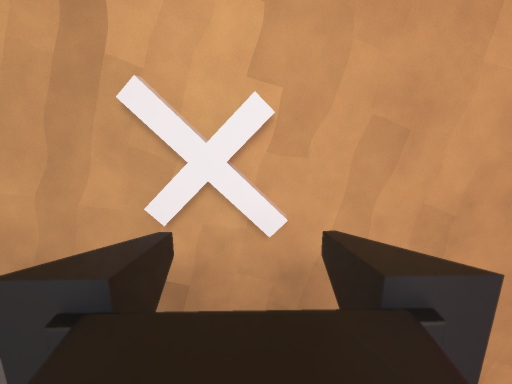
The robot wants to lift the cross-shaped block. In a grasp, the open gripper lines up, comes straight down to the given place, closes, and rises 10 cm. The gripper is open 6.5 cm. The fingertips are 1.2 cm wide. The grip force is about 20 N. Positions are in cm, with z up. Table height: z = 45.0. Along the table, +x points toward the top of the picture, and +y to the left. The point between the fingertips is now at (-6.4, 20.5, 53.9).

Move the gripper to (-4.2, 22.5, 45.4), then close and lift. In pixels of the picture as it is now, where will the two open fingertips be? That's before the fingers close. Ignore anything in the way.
(170, 161) and (265, 161)

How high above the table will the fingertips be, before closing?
0.4 cm

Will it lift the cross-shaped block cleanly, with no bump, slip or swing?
Yes.

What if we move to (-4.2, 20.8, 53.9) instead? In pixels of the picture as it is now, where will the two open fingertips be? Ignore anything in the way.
(163, 196) and (319, 195)

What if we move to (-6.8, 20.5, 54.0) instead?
(173, 253) and (321, 251)
